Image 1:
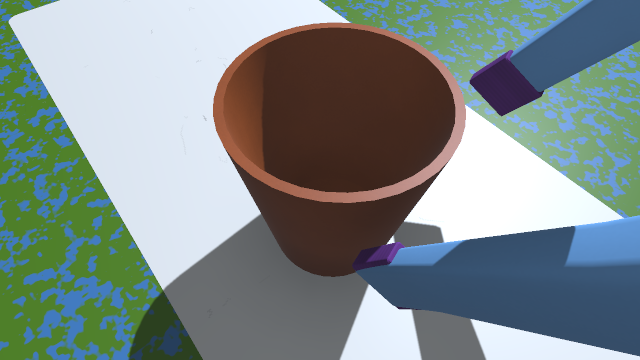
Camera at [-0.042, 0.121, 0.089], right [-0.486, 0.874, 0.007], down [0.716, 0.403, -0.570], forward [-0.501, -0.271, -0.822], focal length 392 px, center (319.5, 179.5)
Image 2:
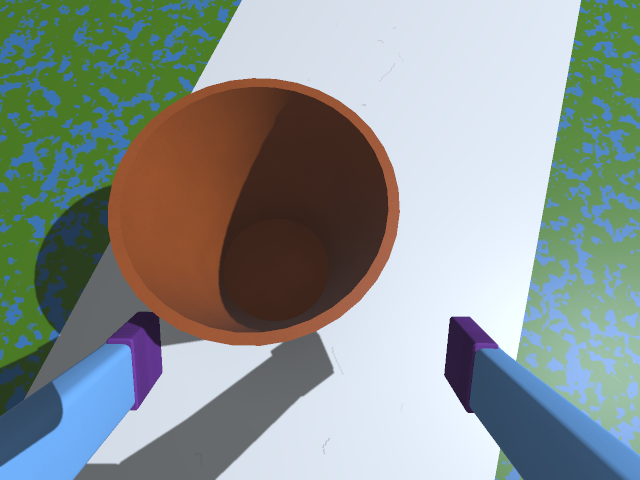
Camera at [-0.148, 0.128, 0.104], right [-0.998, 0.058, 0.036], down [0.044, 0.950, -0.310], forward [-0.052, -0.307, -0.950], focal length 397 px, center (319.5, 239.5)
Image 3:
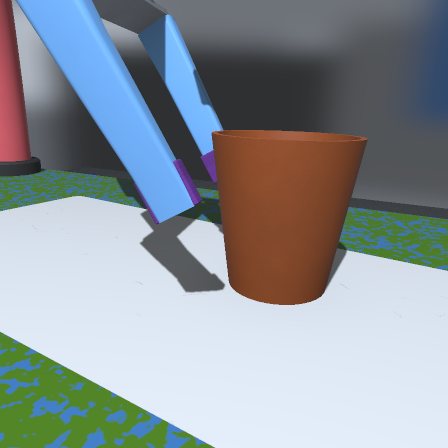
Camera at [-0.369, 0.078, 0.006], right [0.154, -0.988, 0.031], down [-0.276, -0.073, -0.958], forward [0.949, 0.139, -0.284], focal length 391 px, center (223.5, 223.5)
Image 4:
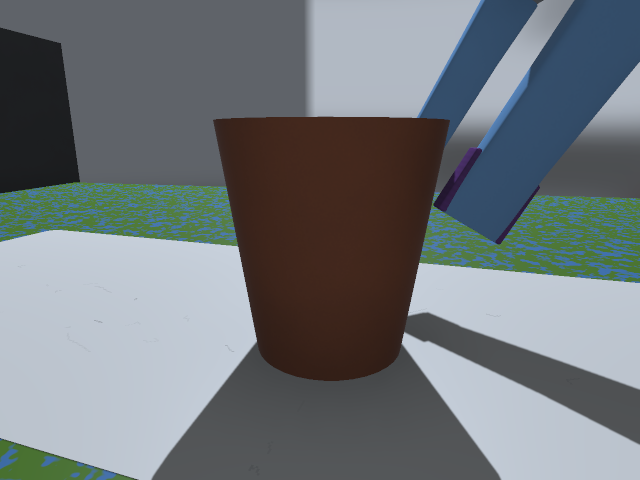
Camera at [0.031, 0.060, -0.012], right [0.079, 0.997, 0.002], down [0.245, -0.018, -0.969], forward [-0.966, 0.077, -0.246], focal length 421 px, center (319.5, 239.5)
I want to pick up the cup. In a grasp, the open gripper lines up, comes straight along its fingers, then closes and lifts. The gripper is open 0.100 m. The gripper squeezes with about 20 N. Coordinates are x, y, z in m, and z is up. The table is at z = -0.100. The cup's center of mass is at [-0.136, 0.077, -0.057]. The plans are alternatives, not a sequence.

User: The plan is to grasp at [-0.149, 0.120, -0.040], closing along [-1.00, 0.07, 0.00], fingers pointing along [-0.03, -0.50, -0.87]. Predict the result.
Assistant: A finger catches its edge, and pushes it aside.

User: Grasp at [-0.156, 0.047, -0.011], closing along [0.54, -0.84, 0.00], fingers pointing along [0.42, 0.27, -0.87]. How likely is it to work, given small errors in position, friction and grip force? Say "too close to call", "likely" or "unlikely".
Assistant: unlikely

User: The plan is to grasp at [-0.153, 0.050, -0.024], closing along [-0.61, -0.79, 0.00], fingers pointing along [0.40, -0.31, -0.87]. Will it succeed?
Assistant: Yes

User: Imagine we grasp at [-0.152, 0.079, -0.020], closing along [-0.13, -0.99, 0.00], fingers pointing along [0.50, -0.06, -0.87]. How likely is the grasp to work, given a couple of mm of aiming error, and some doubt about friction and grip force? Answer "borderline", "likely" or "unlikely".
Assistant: likely

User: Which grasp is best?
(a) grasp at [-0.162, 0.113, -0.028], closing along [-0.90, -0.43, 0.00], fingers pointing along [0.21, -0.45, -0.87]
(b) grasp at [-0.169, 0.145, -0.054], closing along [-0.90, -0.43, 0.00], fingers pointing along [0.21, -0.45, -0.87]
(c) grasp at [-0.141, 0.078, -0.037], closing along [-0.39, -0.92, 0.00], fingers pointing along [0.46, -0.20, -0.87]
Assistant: (c)

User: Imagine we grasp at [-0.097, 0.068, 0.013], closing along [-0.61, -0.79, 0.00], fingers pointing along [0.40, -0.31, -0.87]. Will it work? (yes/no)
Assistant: no
